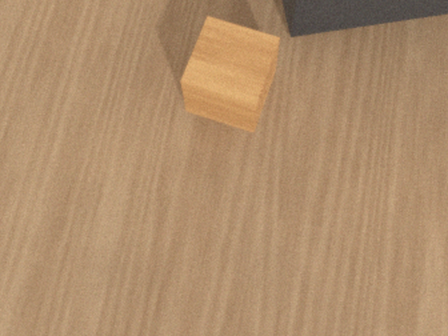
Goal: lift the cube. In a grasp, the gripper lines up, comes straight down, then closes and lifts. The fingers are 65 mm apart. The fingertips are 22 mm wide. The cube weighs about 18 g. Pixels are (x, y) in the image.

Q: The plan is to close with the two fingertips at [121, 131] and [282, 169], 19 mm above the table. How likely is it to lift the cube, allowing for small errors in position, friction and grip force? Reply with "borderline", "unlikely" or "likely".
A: unlikely
